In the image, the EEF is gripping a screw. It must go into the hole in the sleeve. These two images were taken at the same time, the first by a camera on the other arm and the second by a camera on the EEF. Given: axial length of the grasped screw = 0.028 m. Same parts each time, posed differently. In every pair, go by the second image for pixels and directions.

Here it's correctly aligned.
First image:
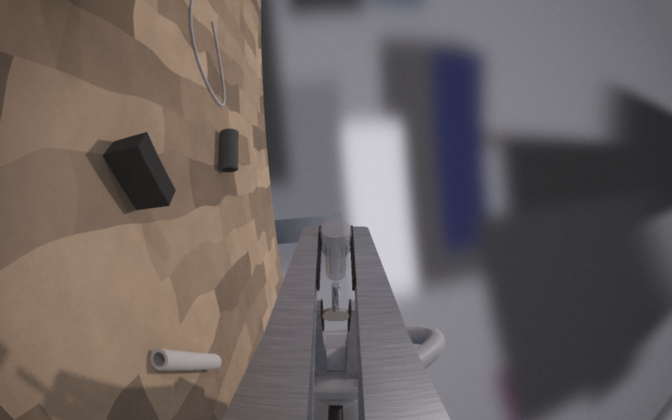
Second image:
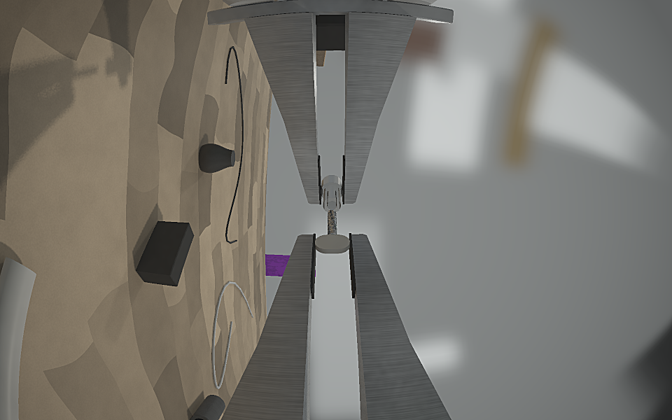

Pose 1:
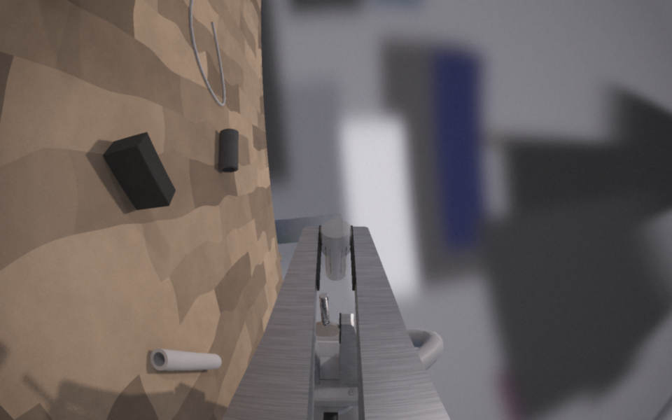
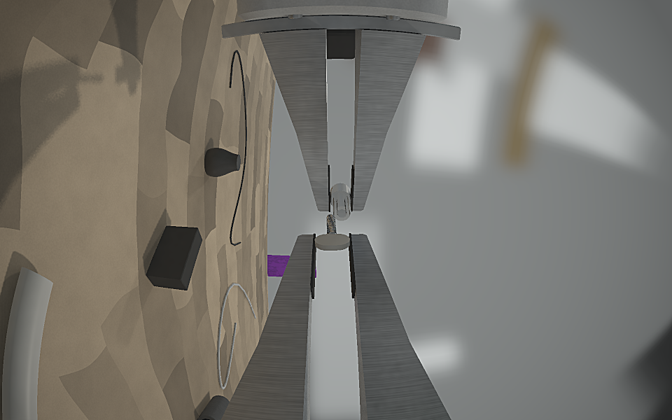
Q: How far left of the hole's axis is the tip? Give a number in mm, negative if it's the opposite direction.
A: 5.3
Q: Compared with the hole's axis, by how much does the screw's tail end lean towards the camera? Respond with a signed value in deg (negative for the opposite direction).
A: 8.2
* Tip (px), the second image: (330, 217)

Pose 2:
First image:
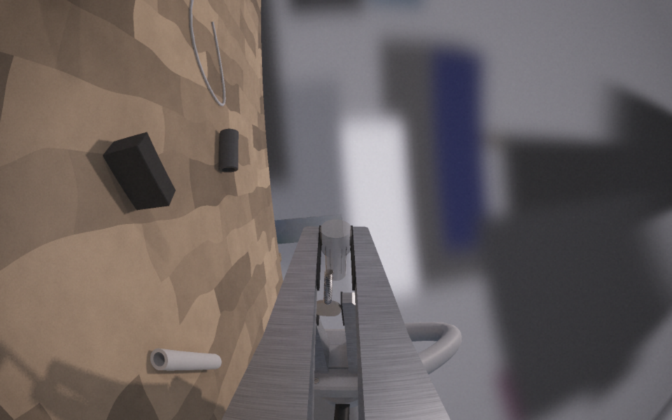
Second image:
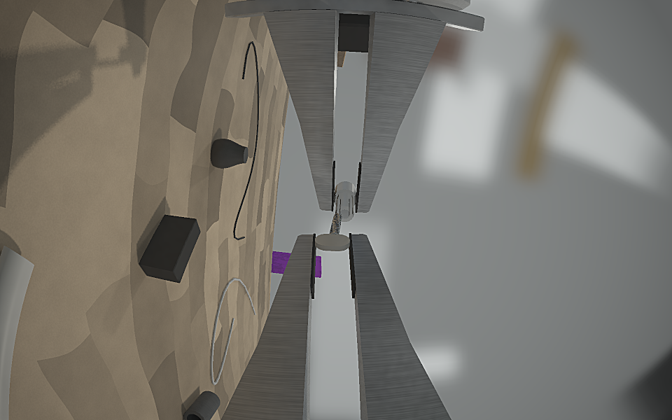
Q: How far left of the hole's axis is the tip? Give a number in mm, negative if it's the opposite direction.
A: 2.9
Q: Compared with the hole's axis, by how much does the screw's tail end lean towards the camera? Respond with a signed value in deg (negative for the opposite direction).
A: 6.3
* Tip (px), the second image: (337, 216)
